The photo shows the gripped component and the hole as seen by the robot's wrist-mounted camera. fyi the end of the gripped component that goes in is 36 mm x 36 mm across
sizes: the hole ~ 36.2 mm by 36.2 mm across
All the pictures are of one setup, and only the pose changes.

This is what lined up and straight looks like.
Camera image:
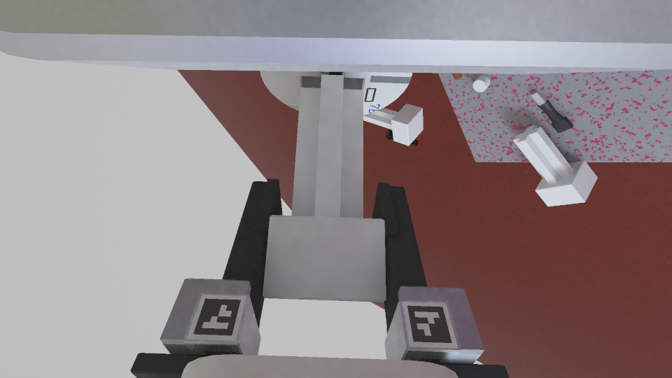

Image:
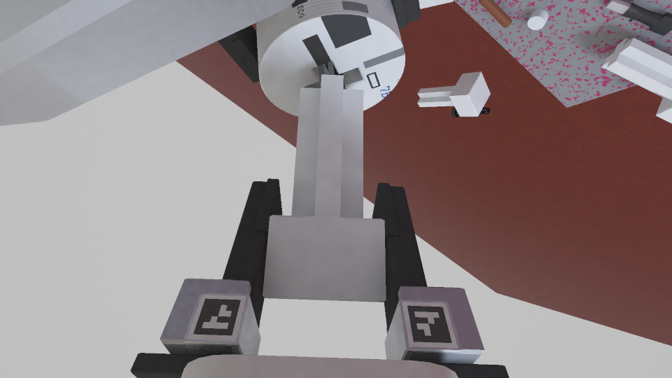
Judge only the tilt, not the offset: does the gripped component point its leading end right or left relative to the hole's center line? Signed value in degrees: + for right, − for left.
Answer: 9
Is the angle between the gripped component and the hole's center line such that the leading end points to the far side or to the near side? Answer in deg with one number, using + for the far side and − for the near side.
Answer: -2
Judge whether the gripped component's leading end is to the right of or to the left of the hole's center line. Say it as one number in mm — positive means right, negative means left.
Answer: -1.5
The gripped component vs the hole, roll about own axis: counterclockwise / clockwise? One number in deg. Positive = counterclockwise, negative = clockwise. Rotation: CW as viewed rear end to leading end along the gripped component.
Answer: -22
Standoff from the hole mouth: 11.4 mm

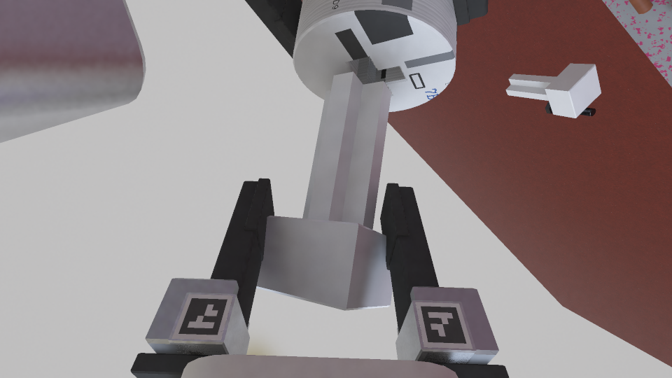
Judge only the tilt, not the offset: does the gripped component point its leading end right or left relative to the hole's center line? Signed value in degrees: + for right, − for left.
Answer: 2
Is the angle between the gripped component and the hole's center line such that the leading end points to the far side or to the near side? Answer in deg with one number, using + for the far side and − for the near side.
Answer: -1
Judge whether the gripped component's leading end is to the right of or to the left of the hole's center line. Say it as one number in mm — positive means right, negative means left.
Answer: -6.6
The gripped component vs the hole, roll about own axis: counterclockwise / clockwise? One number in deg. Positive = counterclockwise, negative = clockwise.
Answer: 1
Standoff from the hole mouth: 6.5 mm

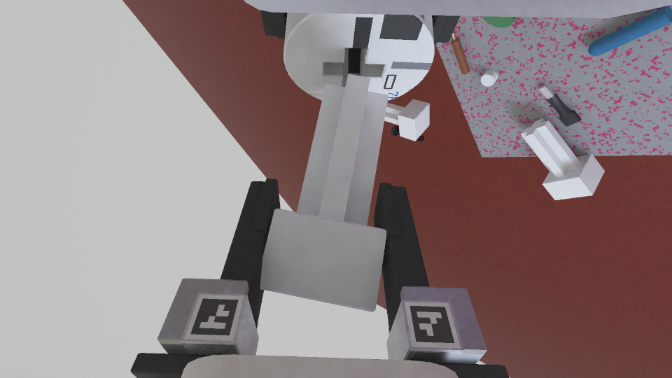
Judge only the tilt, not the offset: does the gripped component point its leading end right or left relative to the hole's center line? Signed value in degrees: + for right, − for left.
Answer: 9
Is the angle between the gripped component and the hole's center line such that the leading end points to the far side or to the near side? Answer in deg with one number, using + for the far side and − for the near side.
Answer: -1
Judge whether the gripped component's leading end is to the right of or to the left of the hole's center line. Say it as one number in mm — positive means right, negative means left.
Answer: 1.8
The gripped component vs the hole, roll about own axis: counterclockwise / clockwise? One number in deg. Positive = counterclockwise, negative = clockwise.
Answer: 0
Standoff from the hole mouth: 18.2 mm

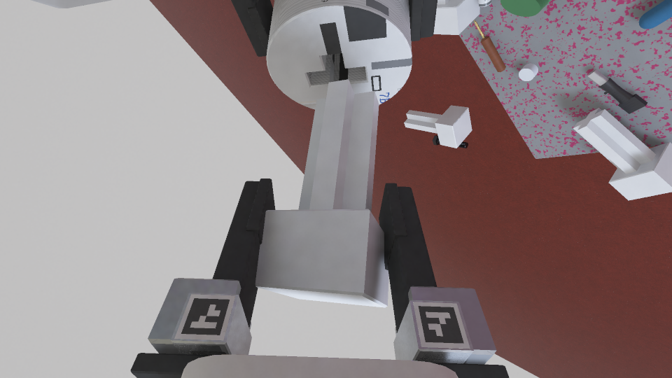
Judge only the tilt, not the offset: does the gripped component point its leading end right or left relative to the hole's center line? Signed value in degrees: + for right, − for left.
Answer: 4
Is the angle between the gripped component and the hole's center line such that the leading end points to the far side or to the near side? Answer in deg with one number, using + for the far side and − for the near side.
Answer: 2
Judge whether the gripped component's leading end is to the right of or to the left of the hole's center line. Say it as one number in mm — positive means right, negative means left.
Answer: 7.2
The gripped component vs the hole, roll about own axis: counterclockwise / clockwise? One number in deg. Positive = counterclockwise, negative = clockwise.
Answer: 9
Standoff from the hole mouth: 17.1 mm

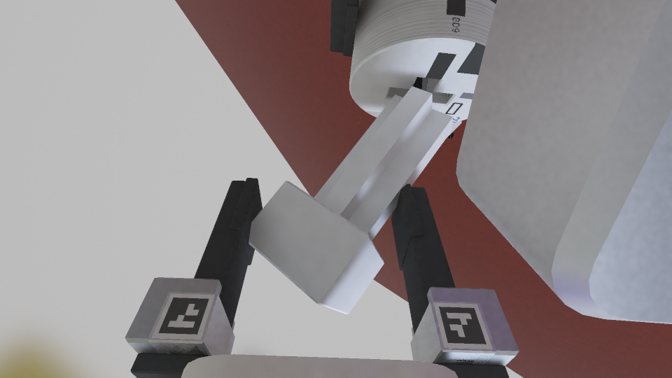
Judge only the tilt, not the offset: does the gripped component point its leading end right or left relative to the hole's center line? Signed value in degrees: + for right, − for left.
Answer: 30
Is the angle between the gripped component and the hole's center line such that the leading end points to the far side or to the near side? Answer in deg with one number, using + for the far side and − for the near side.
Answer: 8
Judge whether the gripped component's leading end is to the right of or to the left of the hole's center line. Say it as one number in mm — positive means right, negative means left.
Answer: 2.7
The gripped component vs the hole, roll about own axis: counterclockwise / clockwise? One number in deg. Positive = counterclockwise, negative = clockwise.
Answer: 21
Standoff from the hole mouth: 11.5 mm
